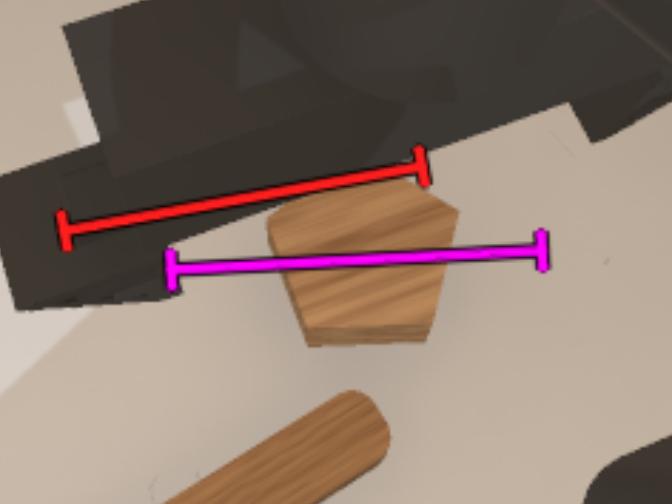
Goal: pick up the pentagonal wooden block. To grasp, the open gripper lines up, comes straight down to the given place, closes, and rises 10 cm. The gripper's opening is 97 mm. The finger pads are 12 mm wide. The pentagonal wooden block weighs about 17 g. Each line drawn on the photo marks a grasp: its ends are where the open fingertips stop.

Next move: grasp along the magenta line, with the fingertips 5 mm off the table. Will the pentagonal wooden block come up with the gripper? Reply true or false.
true
